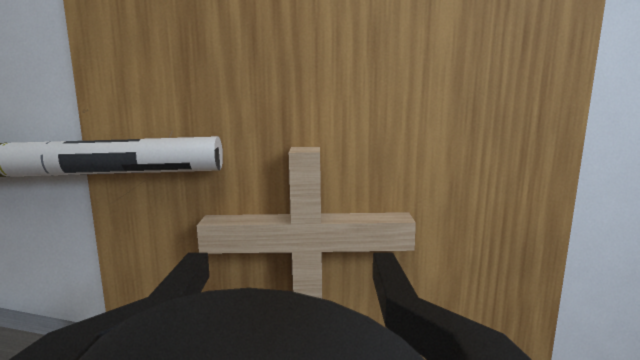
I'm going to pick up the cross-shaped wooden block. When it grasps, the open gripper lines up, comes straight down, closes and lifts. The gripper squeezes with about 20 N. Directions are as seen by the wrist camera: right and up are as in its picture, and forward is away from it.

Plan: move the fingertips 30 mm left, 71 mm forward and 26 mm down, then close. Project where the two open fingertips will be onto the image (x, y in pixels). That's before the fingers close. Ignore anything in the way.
(186, 288) and (296, 288)

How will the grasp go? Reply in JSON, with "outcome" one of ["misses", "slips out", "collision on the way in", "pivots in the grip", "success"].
{"outcome": "collision on the way in"}

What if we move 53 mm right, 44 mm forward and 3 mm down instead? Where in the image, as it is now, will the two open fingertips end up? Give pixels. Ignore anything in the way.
(353, 251) and (478, 251)

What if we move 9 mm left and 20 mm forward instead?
(198, 254) and (342, 255)
